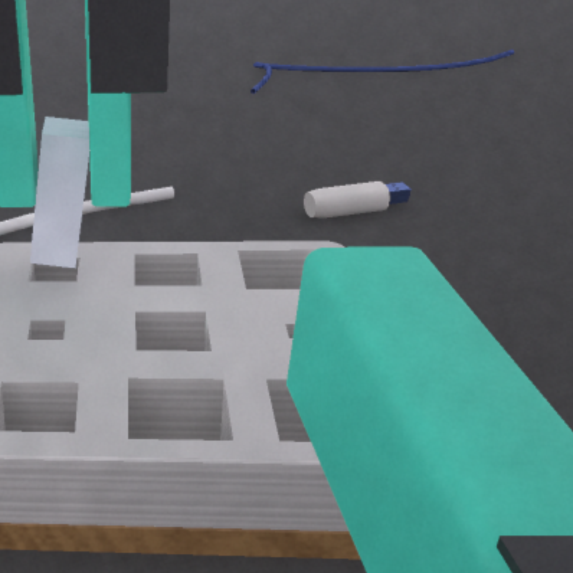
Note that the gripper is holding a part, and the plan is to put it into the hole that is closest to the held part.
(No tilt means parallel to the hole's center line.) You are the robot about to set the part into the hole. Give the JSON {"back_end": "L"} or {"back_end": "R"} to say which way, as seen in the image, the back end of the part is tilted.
{"back_end": "R"}
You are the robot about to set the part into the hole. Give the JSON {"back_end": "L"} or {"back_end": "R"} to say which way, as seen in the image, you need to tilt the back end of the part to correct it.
{"back_end": "L"}
